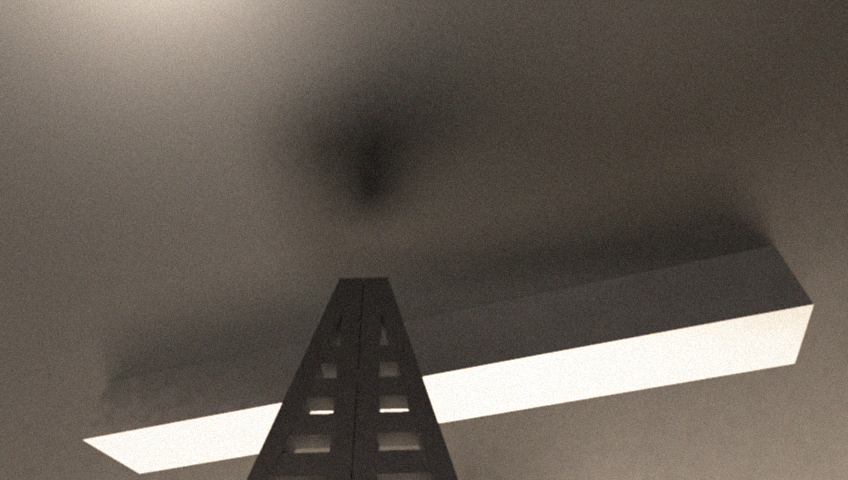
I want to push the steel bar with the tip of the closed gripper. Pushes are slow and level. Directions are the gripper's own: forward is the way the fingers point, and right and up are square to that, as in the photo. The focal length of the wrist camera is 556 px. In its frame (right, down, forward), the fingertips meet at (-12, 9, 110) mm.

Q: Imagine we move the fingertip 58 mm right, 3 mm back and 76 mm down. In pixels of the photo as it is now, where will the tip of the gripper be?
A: (578, 444)

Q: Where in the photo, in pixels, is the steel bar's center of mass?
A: (416, 374)

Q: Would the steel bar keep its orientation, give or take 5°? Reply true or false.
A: false
